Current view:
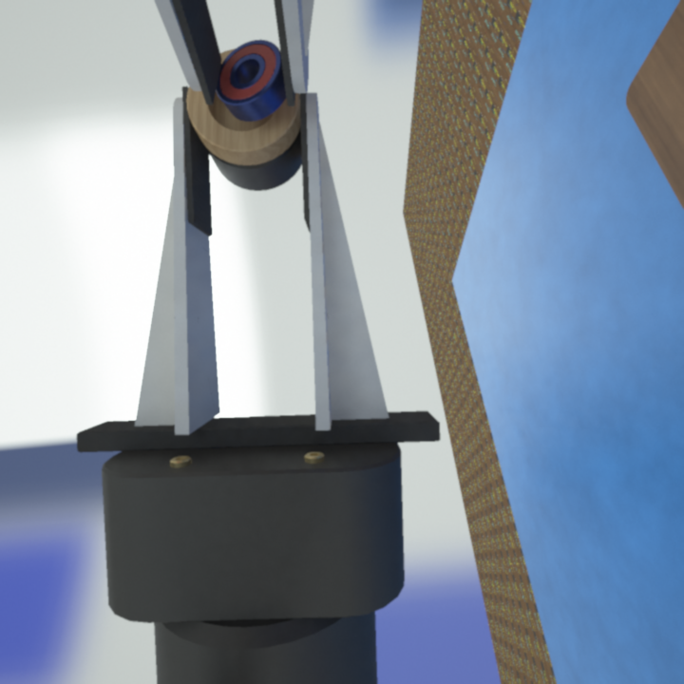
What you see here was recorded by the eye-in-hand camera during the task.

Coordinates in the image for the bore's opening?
(242, 98)
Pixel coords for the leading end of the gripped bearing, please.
(258, 89)
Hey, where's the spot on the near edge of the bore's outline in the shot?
(252, 129)
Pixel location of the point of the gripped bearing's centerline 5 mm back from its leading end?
(249, 74)
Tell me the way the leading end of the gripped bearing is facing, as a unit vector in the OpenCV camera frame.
[0.31, 0.22, 0.92]
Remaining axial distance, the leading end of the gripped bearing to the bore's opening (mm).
3.3 mm
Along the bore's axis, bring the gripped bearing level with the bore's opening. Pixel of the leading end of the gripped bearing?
(261, 98)
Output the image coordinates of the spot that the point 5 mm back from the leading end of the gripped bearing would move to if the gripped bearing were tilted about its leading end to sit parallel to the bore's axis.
(254, 75)
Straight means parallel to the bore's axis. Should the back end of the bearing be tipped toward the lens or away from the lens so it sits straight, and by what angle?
Toward the lens, 11.5°
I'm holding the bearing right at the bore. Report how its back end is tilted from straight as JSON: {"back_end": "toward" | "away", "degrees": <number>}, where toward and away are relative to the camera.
{"back_end": "away", "degrees": 11.5}
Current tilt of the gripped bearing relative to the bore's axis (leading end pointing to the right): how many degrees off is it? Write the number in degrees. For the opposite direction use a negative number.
15.3
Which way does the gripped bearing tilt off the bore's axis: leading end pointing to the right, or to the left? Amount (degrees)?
Right, 15.3°
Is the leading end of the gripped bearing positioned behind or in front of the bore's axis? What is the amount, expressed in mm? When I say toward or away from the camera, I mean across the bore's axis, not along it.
In front, 1.7 mm
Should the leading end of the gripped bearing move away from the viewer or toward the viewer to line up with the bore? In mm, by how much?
Away, 1.7 mm
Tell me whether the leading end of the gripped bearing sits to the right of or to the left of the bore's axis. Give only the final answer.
Right
